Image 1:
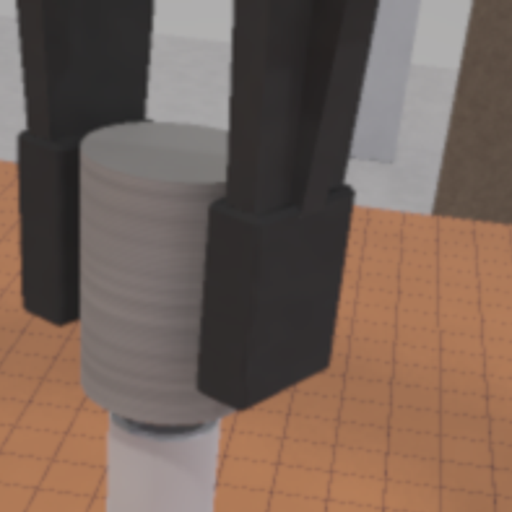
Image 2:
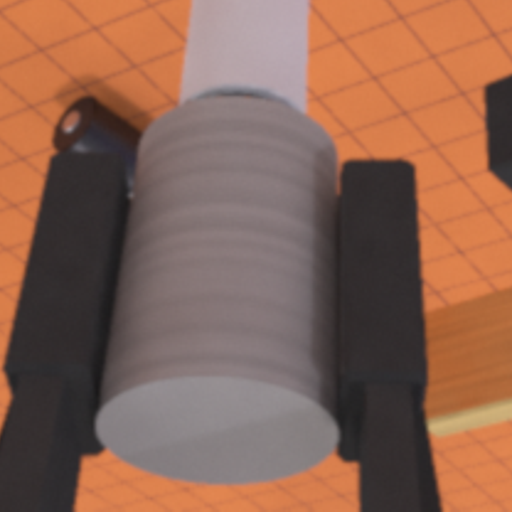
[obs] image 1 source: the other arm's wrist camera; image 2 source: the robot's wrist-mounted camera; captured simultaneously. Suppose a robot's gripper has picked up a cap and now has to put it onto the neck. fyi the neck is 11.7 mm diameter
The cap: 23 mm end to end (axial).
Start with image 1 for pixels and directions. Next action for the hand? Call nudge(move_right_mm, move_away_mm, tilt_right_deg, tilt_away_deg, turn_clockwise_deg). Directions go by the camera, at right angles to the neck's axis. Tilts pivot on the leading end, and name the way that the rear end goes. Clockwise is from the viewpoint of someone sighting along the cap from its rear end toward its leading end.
nudge(0.0, 0.0, 0, 0, 0)
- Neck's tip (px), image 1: [165, 411]
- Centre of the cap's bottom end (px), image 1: [166, 384]
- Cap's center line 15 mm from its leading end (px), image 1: [174, 241]
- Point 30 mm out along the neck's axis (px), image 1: [181, 109]
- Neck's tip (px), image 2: [241, 125]
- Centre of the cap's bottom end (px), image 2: [238, 155]
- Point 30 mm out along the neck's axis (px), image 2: [213, 487]
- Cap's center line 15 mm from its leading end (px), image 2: [226, 321]
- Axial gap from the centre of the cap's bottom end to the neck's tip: 3.1 mm
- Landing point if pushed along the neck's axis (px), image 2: [241, 125]
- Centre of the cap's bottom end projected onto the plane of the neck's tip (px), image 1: [165, 411]
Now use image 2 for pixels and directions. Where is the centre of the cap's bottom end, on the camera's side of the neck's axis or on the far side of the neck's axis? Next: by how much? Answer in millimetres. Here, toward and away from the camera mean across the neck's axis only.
0.0 mm
